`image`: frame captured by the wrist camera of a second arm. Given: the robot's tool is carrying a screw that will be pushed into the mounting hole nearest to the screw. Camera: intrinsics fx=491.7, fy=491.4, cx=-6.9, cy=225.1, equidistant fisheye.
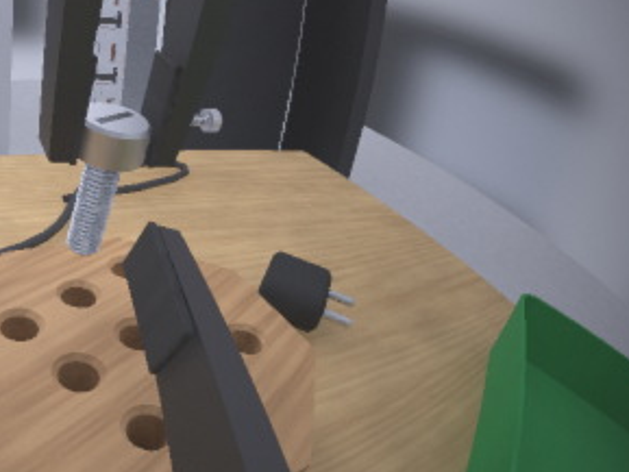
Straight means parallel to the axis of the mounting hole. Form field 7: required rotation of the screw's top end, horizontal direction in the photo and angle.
Left, 6°
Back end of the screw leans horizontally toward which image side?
Right
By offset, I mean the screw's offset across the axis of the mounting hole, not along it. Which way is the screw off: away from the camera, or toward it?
away
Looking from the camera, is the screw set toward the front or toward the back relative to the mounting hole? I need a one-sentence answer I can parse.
It is set toward the back.
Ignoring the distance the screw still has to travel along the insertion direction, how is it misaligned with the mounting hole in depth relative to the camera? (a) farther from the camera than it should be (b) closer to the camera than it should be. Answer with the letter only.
a
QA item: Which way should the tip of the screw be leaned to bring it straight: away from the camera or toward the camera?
The tip should be leaned 7° toward the camera.
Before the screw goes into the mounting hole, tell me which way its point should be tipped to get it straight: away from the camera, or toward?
Toward
